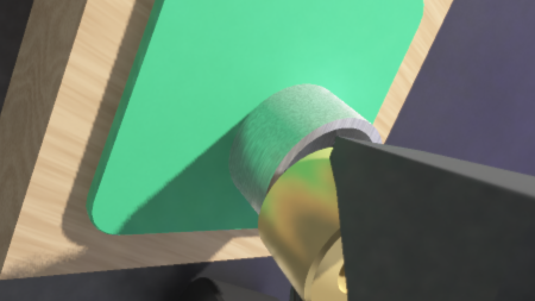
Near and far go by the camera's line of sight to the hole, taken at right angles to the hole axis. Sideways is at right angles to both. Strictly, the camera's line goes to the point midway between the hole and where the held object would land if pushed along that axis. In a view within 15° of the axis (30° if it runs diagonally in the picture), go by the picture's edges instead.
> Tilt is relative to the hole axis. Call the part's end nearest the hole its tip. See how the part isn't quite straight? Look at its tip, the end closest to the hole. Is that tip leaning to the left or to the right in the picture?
Right

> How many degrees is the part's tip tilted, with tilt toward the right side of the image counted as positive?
2°

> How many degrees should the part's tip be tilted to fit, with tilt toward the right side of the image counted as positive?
-2°

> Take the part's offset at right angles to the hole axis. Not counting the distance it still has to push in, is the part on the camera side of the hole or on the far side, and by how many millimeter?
On the camera side, 4.4 mm.

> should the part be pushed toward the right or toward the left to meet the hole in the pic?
toward the right

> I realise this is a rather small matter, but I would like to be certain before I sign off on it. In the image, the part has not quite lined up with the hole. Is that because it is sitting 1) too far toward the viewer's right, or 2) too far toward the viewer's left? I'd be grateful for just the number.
2
